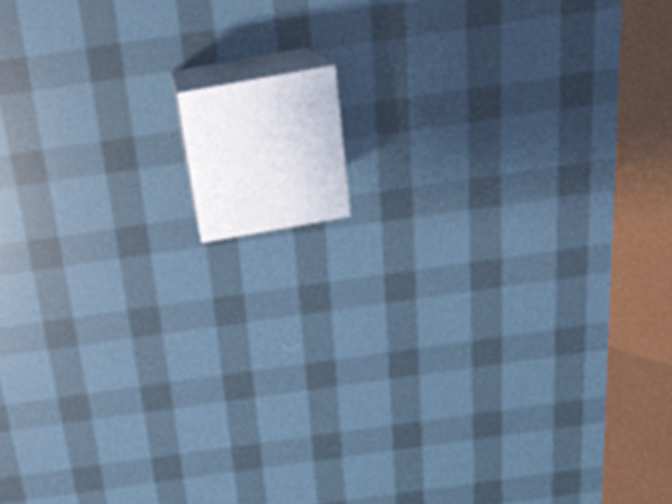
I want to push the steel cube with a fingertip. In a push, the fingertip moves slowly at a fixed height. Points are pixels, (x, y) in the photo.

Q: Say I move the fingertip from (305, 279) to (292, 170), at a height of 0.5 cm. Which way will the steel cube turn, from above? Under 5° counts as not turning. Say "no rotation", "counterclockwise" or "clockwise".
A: counterclockwise

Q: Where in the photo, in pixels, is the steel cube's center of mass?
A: (256, 140)

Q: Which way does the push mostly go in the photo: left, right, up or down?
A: up
